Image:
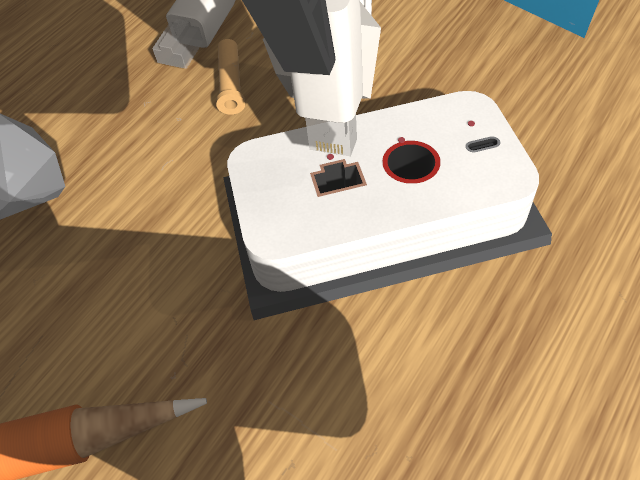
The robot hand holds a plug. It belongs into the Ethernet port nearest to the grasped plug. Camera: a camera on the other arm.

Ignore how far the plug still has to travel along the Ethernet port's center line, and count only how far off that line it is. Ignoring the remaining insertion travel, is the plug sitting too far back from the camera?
Yes.
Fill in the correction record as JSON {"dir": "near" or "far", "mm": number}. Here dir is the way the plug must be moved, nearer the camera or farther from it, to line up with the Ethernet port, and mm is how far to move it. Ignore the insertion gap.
{"dir": "near", "mm": 4.8}
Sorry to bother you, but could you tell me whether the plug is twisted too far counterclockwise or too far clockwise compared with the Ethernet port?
Clockwise
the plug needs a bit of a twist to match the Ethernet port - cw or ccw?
ccw
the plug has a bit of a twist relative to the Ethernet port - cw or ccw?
cw
